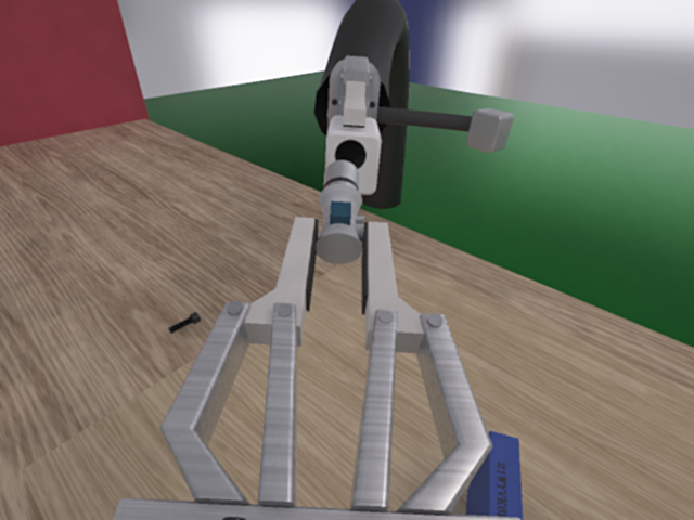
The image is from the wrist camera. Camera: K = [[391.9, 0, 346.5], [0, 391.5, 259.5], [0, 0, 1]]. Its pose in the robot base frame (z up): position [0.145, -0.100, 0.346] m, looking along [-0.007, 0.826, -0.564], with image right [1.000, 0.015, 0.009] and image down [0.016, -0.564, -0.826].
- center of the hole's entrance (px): (350, 155)
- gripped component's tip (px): (341, 173)
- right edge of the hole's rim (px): (365, 156)
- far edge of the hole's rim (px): (349, 170)
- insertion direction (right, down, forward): [0.01, -0.50, 0.86]
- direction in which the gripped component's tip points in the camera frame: [0.02, -0.78, 0.63]
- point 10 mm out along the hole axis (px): (350, 160)
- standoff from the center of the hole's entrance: 32.2 mm
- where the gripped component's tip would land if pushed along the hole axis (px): (343, 154)
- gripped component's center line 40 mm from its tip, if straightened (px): (338, 206)
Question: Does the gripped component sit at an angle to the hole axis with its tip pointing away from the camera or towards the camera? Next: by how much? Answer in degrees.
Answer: towards, 21°
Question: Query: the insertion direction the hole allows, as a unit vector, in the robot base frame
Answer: [0.00, 1.00, -0.07]
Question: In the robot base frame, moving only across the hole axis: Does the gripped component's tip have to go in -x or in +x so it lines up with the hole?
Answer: +x
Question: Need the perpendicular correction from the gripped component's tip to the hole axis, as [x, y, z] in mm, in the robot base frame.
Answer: [3.9, 0.0, -0.4]
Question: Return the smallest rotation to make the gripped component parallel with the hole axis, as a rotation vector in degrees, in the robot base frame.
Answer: [-21, 0, 0]
